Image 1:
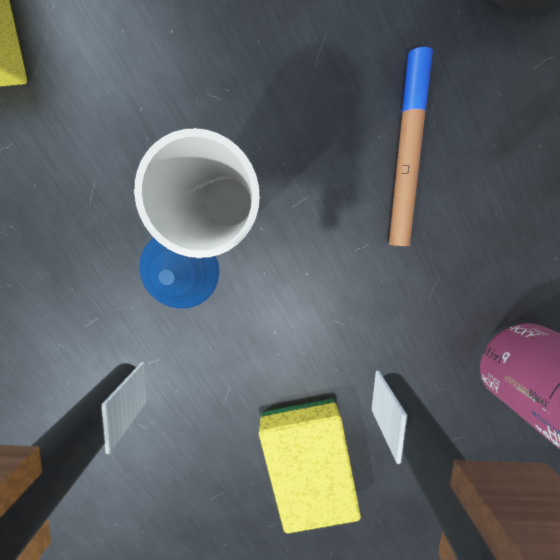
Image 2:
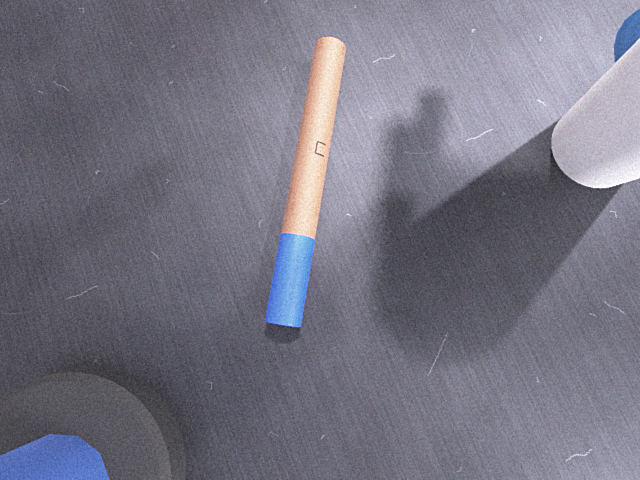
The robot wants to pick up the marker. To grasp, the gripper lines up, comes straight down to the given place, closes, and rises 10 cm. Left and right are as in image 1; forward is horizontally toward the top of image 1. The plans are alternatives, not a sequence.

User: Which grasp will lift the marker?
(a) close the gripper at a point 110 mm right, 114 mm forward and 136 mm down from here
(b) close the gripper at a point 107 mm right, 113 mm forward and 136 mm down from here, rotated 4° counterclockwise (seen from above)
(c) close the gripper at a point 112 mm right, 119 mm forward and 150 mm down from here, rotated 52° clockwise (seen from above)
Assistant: (c)
